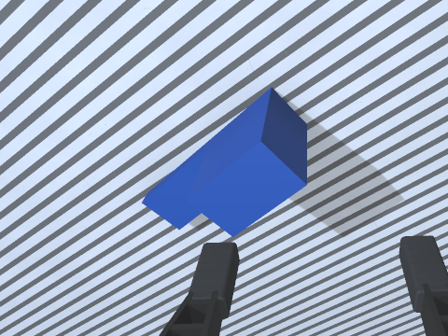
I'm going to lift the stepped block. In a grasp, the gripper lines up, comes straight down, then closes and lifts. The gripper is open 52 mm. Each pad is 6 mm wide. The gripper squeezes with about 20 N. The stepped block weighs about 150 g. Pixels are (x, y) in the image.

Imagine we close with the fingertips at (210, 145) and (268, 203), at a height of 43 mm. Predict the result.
It's held firmly, and lifts cleanly.
